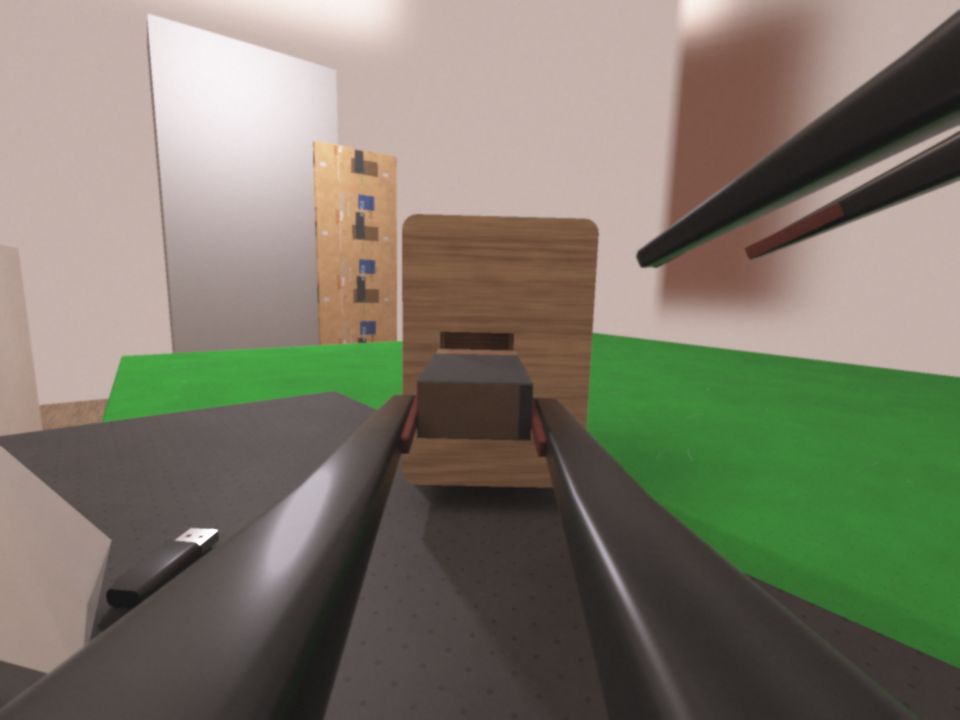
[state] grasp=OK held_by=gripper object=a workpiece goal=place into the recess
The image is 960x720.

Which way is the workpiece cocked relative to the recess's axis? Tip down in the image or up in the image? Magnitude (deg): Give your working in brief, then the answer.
Tip at (476, 369)
50 mm back along its center line: (474, 404)
If it were straight, that would be at (475, 403)
The difference has a component of 0.5 px down in the image
At about 3.75 px/mm, that's 0.5 / 3.75 = 0.1 mm
Its back end leans asin(0.1 / 50) = 0° that way
=> 0°
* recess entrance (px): (476, 353)
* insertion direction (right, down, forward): [-0.01, -0.16, 0.99]
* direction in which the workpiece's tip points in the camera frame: [0.00, -0.16, 0.99]

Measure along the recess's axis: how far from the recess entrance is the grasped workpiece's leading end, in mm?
Can't tell exactly when looking along the axis: about 32 to 53 mm. A look from the side would settle it.
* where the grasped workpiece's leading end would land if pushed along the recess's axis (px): (476, 354)
